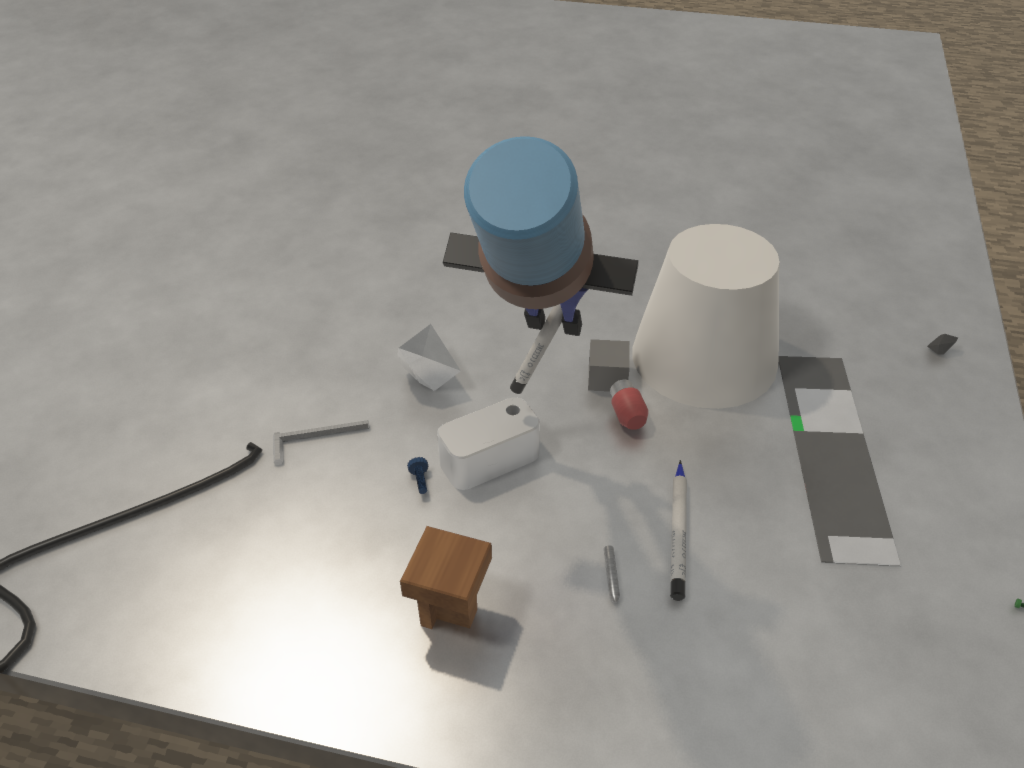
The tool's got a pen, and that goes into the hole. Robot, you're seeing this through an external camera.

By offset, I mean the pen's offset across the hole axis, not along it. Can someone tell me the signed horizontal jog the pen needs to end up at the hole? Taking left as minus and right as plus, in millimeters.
-2 mm
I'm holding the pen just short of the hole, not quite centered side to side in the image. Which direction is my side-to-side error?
Rightward.
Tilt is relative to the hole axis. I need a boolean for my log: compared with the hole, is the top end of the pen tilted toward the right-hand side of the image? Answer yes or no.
yes
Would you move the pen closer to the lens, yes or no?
No
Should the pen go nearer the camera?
No
